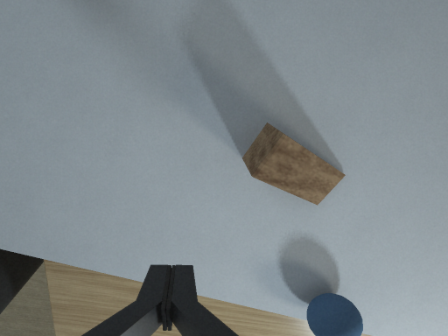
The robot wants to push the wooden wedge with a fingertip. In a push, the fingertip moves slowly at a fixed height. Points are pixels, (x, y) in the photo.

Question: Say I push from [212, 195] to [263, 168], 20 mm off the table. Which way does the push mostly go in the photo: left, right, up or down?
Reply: right

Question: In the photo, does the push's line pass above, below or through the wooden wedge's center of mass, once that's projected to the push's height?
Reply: Above it

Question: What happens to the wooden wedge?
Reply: It slides, and turns clockwise by about 20° (seen from above).
